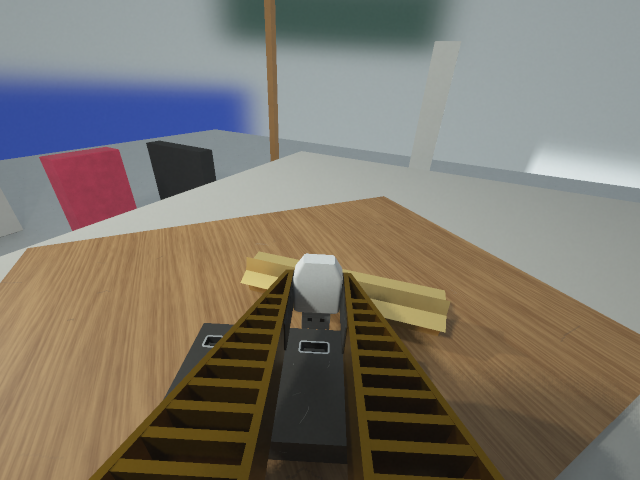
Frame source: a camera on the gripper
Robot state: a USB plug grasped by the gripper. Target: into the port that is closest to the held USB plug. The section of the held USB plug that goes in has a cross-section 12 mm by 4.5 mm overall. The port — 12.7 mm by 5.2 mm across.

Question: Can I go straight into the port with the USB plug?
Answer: Yes. It's lined up and straight, so slide it straight in.
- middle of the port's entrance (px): (314, 347)
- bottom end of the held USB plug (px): (315, 325)
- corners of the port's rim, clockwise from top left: (301, 341), (327, 343), (327, 352), (300, 351)
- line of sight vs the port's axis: 39 degrees
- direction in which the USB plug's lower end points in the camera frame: [-0.05, 0.87, 0.49]
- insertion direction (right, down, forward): [-0.05, 0.87, 0.49]
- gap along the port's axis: 14.0 mm
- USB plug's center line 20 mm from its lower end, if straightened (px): (317, 290)
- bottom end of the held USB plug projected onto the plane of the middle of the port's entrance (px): (314, 347)
